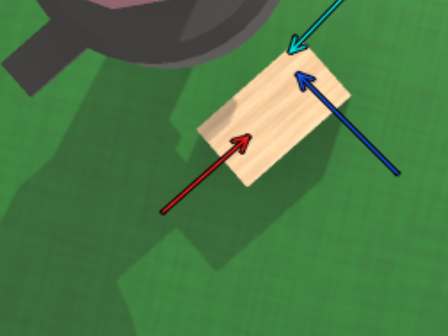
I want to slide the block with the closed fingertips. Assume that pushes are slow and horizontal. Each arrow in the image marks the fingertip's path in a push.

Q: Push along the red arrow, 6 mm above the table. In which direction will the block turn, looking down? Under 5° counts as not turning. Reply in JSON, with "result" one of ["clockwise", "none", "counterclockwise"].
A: {"result": "none"}
